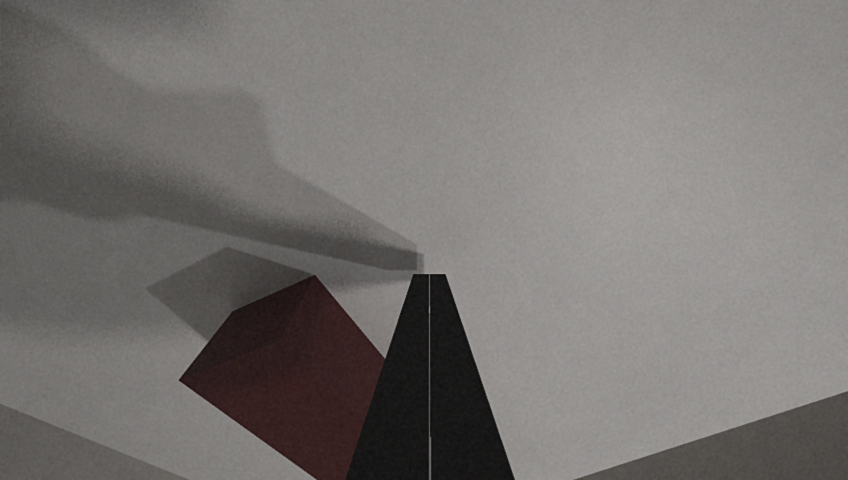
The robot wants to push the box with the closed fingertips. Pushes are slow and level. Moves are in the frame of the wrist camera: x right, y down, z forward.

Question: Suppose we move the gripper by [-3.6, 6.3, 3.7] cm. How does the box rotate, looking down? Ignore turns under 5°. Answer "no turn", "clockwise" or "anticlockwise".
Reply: clockwise
